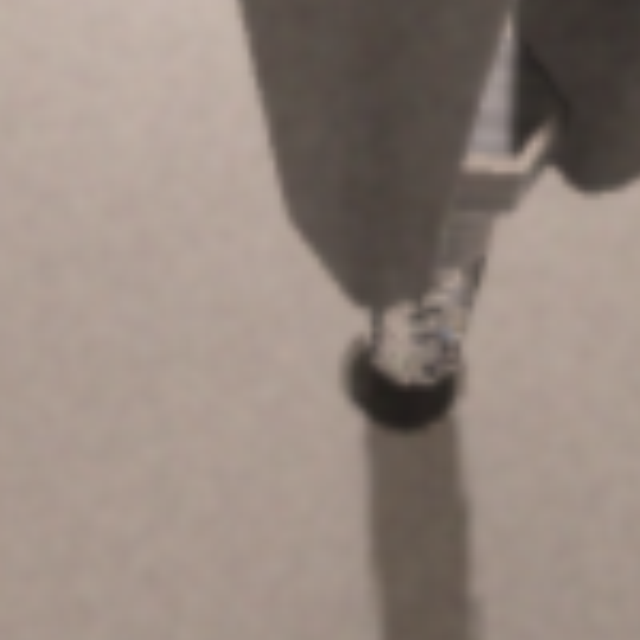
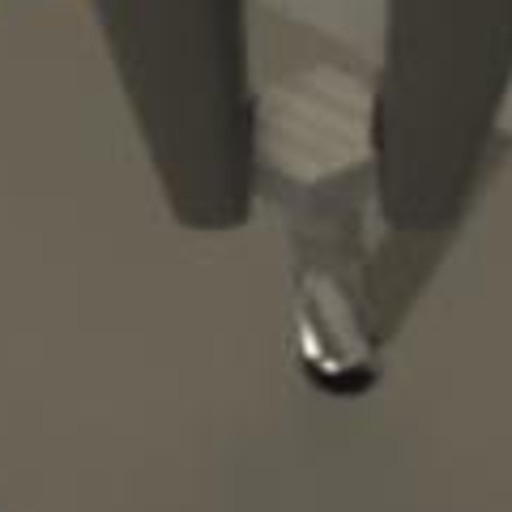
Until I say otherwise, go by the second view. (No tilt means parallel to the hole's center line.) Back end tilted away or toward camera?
away

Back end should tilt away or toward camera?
toward

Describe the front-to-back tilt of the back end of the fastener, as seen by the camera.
Leaning away from the camera

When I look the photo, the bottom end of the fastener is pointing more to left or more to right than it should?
right

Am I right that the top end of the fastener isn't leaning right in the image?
Yes

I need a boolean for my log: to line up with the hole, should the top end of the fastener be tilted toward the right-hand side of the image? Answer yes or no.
yes
